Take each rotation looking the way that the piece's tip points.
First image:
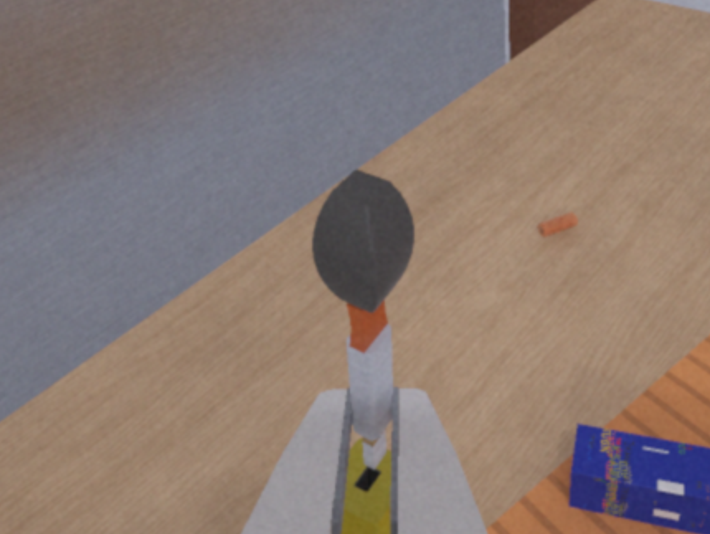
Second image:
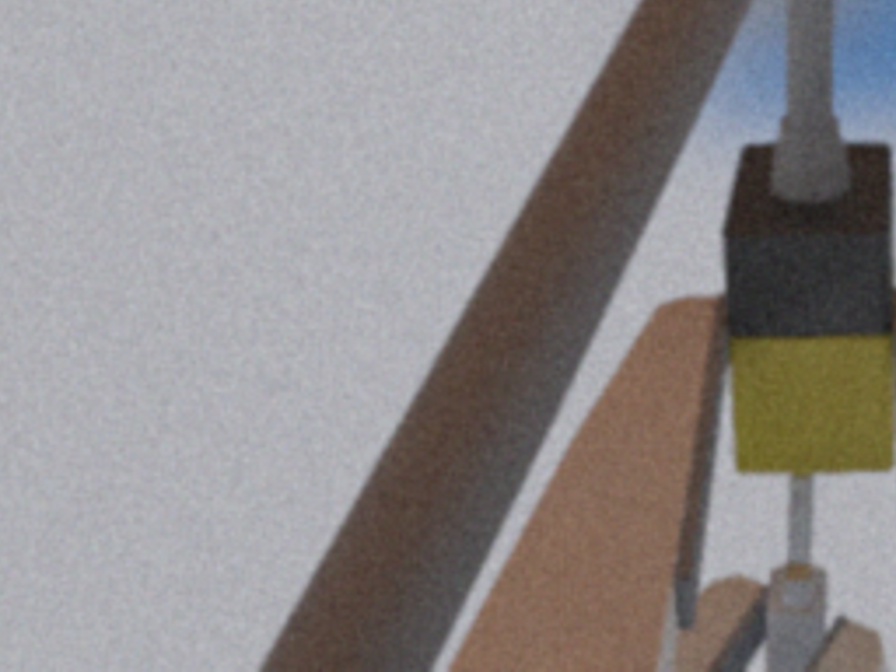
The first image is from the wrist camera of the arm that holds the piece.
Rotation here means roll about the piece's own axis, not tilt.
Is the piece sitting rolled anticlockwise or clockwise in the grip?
Clockwise
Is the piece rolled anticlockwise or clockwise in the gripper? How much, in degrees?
Clockwise, 31°
